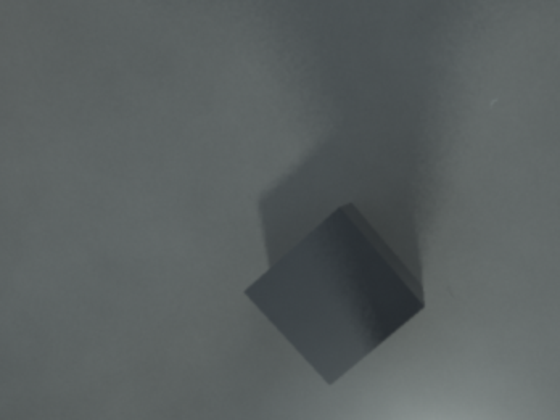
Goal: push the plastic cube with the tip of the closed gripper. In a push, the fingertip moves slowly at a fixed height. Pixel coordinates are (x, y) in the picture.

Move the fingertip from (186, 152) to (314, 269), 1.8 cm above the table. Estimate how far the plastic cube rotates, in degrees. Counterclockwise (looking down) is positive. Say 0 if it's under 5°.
0
